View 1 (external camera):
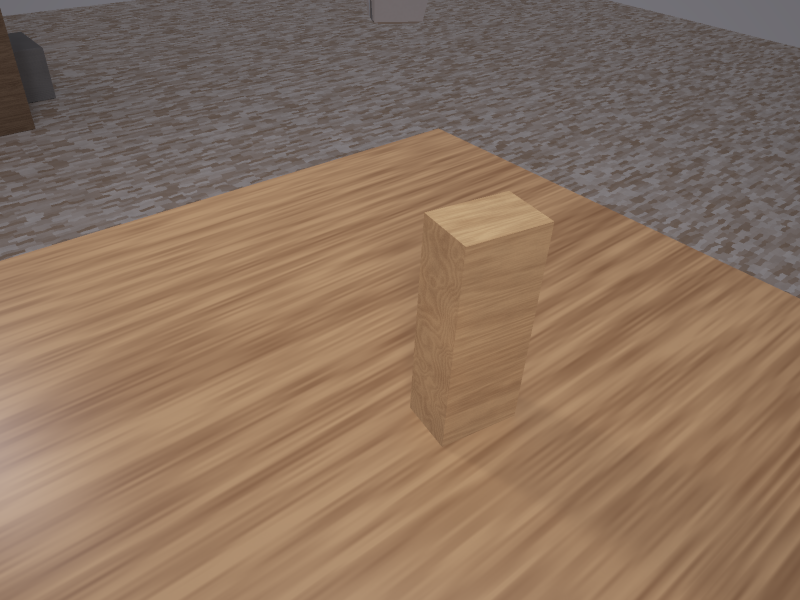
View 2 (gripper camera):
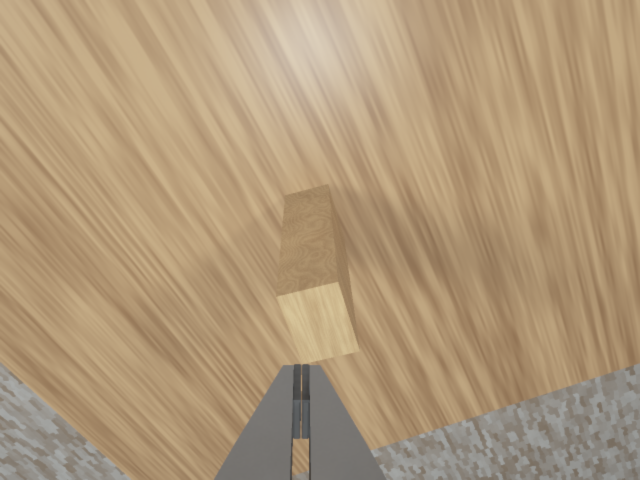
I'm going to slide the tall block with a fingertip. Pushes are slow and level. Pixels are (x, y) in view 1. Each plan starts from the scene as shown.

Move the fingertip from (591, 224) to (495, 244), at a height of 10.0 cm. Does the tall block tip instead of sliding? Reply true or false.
true

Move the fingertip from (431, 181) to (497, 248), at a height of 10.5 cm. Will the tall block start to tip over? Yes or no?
Yes
